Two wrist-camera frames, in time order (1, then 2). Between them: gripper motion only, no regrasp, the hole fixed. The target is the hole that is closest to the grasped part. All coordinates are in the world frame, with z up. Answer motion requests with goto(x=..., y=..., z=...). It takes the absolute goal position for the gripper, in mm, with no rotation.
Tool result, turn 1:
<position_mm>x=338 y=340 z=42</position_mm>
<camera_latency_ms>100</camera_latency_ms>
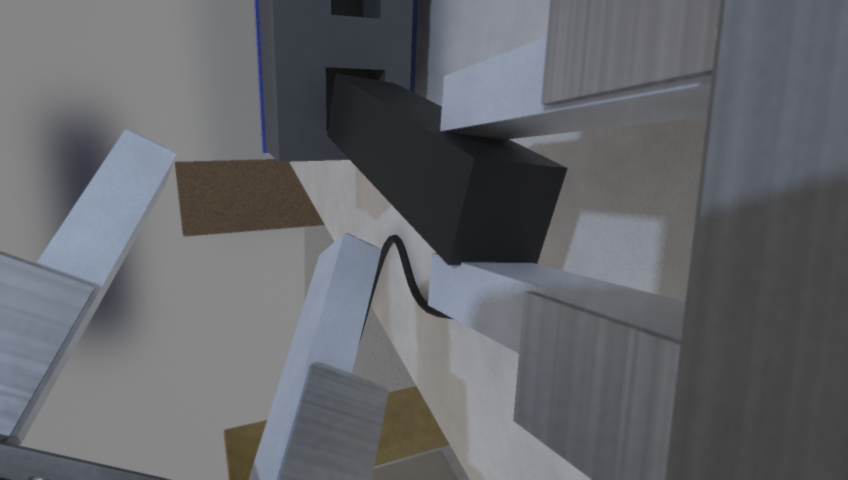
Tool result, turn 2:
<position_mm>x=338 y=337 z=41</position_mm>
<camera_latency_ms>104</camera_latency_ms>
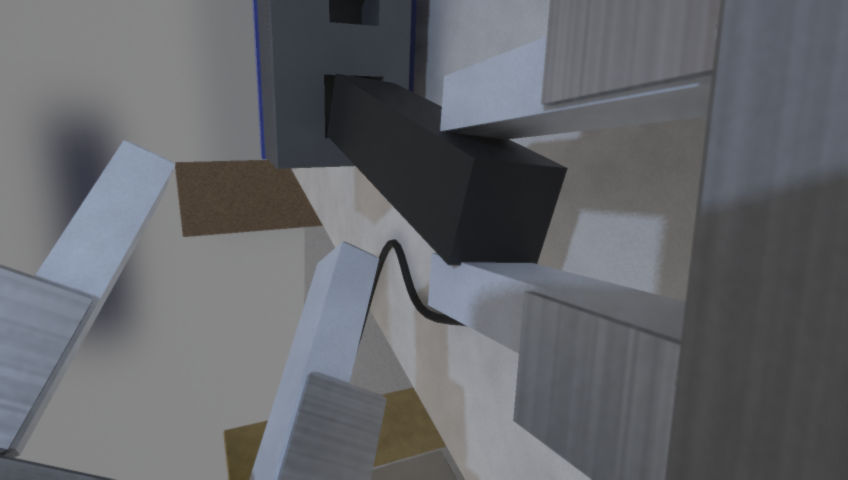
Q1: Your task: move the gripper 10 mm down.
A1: goto(x=338, y=337, z=31)
